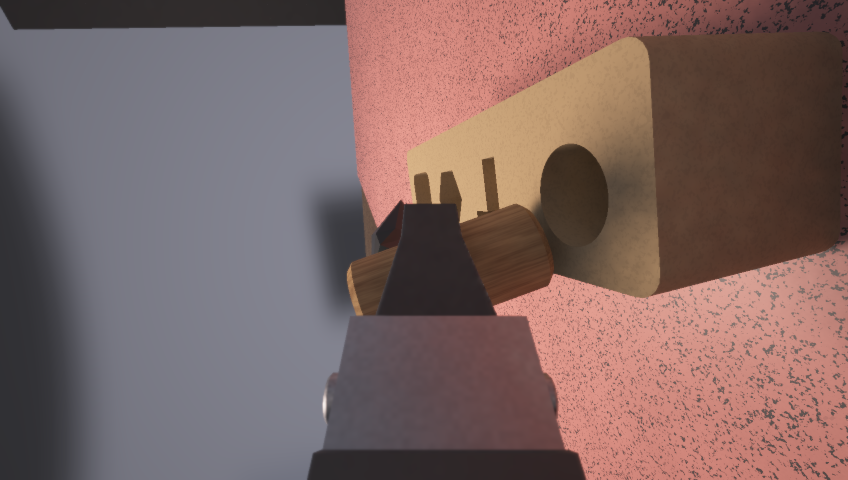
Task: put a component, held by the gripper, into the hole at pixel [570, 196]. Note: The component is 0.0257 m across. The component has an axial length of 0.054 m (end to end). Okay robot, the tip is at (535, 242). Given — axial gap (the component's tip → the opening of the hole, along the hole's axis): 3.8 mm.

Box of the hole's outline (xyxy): [540, 143, 608, 246]
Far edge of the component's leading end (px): (524, 241)
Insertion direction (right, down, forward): [0.95, -0.16, 0.27]
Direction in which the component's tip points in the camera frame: [0.94, -0.34, 0.03]
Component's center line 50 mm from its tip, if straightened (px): (366, 275)
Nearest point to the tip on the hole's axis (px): (557, 198)
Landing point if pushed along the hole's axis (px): (546, 240)

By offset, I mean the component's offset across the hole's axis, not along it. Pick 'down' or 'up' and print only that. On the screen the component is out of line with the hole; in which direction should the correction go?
up

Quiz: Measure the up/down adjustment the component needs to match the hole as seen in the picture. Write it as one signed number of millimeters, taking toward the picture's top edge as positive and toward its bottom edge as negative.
+11.0 mm

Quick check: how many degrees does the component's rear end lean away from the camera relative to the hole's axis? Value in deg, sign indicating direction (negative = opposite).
14

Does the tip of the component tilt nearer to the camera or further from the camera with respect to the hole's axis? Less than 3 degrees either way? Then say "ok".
Nearer

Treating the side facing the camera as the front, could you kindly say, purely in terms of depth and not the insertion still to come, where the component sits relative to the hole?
Behind it

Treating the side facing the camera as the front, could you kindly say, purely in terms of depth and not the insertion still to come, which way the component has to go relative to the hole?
Toward the front
